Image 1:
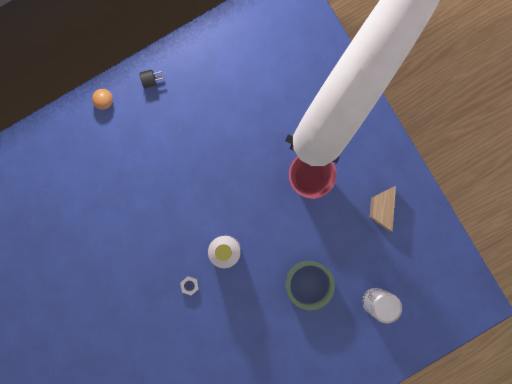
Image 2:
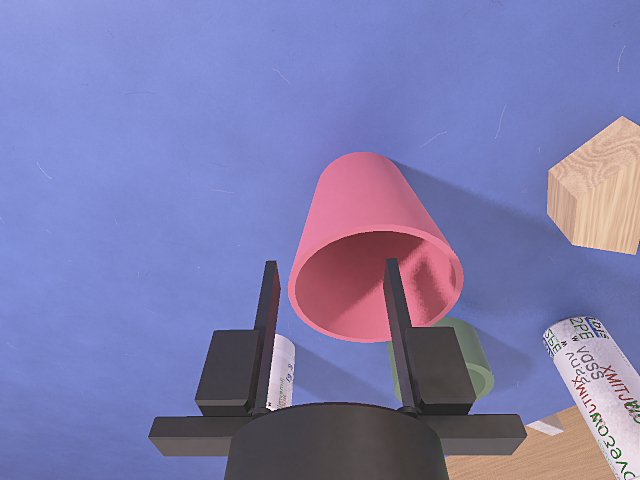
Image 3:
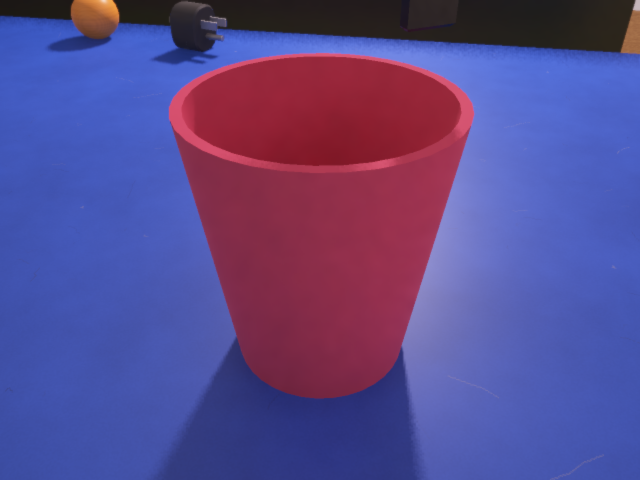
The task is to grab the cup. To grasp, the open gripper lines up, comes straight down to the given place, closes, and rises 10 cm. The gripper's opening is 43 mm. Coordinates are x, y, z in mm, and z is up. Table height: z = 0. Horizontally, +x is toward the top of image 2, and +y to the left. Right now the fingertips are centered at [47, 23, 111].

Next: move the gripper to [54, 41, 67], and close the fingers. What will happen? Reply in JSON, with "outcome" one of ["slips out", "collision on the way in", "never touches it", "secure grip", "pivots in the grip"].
{"outcome": "collision on the way in"}

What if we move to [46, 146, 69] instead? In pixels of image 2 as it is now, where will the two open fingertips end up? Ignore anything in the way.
[43, 213] and [126, 211]

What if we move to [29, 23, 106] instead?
[283, 292] and [377, 291]
